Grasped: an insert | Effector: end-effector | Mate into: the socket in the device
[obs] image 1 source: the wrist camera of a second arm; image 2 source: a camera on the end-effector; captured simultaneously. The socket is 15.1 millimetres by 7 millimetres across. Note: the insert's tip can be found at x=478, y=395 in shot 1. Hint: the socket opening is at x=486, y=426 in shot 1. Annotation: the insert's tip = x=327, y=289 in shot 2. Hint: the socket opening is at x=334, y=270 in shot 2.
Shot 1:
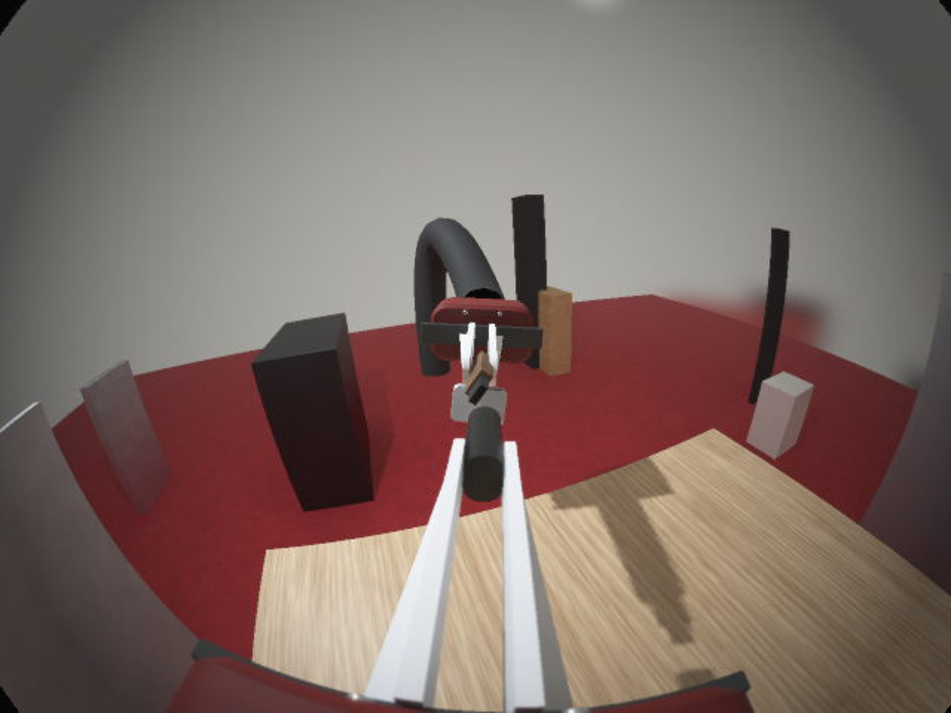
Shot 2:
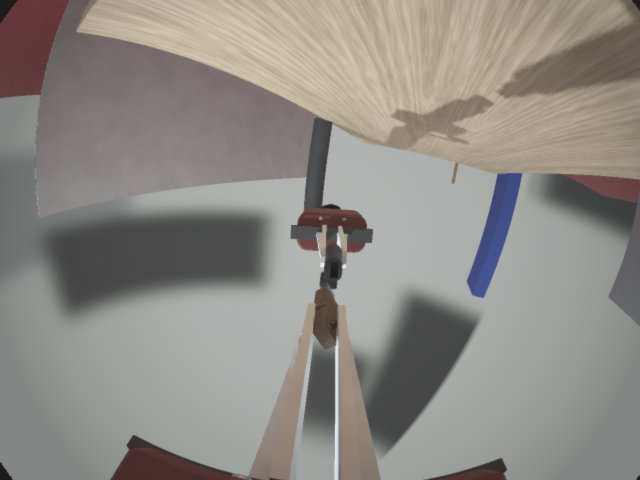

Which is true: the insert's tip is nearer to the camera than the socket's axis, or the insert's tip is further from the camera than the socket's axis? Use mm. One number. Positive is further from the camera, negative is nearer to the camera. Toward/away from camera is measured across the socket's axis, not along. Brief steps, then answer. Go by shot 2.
Tip at x=327, y=289, socket at x=334, y=270
Gap along the axis ≈ 25.4 mm
Pushed straight in, it lands at x=328, y=276
Its miss has a component of 6.8 px further from the camera
Scale that way ≈ 1.03 px/mm
Offset = 6.8 / 1.03 = 6.6 mm
=> 6.6

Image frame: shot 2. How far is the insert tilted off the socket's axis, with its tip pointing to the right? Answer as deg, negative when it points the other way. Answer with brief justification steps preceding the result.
Tip at x=327, y=289
50 mm back along its center line: x=325, y=323
If it were straight, that would be at x=325, y=323
The difference has a component of 0.0 px to the right
At about 1.61 px/mm, that's 0.0 / 1.61 = 0.0 mm
Its rear end leans asin(0.0 / 50) = 0° that way
=> 0

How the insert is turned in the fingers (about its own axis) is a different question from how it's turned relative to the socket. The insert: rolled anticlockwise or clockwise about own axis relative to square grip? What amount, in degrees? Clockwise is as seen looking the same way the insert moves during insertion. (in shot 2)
31 degrees anticlockwise

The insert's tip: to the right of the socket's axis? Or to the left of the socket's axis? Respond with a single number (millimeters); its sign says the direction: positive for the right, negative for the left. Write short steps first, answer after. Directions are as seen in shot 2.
Tip at x=327, y=289, socket at x=334, y=270
Gap along the axis ≈ 25.4 mm
Pushed straight in, it lands at x=328, y=276
Its miss has a component of 5.8 px to the left
Scale that way ≈ 1.11 px/mm
Offset = 5.8 / 1.11 = 5.2 mm
=> -5.2

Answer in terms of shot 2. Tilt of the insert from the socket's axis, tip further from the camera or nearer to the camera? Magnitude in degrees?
0 degrees

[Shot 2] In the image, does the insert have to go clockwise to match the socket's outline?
Yes.

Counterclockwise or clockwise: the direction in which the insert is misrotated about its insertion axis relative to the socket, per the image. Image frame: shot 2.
counterclockwise
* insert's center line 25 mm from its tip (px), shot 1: x=479, y=380
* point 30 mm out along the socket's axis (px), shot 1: x=486, y=403
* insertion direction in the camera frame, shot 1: [-0.01, 0.29, -0.96]
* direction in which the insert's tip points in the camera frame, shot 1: [-0.01, 0.29, -0.96]
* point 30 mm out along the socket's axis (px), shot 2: x=334, y=284
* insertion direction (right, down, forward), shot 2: [0.04, -0.25, 0.97]
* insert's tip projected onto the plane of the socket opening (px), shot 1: x=477, y=414
